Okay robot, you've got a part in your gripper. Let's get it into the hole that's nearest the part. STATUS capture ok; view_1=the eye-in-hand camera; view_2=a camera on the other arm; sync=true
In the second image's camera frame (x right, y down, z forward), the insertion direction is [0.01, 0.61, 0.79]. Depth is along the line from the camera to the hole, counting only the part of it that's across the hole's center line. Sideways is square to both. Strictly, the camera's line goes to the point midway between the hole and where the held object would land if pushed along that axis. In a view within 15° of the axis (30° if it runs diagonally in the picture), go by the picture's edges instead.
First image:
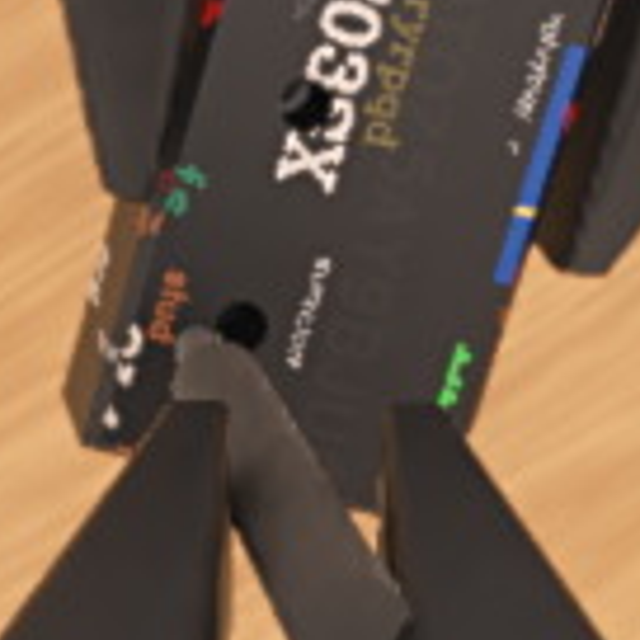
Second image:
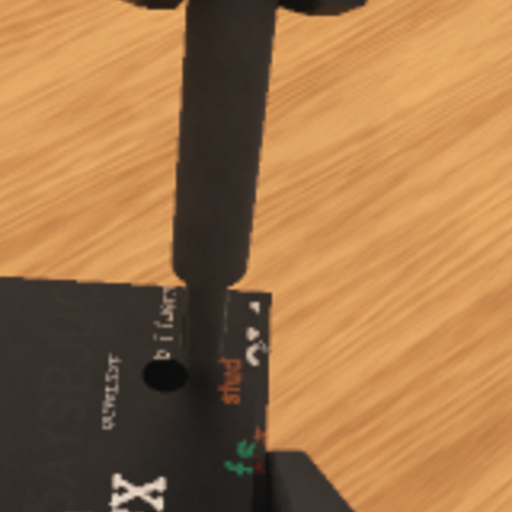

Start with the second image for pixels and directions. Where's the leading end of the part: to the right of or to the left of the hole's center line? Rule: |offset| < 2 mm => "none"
right
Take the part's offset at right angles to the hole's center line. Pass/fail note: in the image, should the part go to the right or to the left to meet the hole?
To the left
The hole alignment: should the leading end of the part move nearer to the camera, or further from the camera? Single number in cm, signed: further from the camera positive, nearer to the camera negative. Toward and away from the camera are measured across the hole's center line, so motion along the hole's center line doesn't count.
-0.2
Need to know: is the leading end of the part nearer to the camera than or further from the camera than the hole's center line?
further
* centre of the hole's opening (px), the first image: (241, 327)
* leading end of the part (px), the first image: (198, 350)
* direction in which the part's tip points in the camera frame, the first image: [-0.19, -0.31, 0.93]
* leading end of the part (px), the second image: (202, 345)
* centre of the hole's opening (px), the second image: (165, 375)
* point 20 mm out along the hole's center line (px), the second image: (173, 196)
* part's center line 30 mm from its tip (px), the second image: (227, 53)
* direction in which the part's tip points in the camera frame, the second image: [0.00, 0.61, 0.79]
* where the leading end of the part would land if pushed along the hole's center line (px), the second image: (201, 359)
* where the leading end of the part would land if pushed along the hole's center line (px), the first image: (194, 344)
